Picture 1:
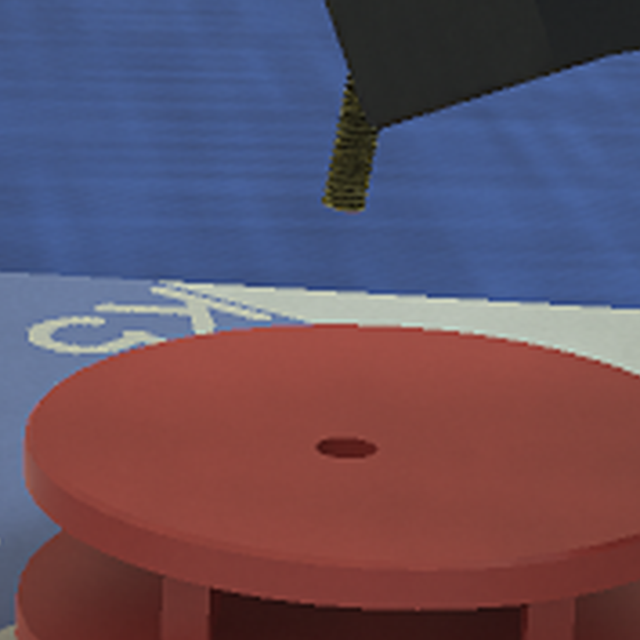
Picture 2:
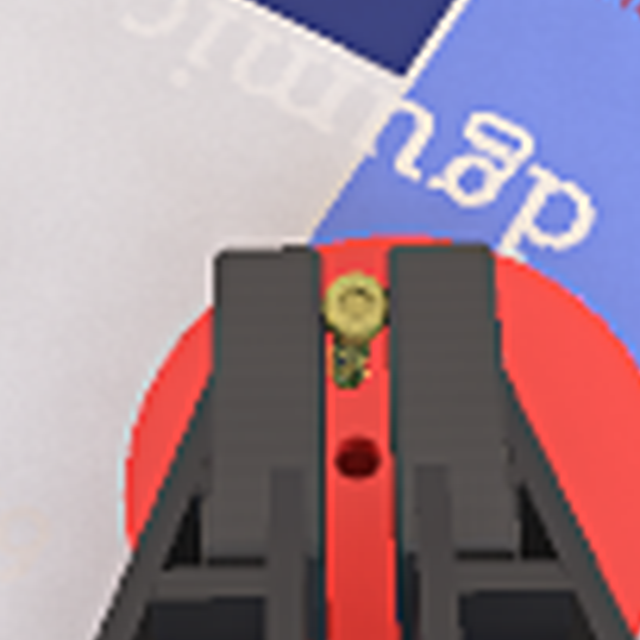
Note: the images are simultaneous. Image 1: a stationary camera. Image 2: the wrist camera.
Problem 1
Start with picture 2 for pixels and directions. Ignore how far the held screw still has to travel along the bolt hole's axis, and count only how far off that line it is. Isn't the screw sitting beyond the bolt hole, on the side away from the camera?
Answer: Yes
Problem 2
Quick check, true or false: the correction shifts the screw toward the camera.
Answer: True
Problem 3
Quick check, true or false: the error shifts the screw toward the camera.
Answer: False
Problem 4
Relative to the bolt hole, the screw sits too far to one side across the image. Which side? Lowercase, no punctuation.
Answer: left
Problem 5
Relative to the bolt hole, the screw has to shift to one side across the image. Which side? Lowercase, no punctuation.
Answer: right
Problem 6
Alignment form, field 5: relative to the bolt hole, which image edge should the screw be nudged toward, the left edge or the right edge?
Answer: Right edge
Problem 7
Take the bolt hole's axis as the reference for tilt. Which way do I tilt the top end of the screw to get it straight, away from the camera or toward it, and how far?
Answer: Away from the camera, 7 degrees
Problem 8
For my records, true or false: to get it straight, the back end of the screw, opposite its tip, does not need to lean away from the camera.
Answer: False
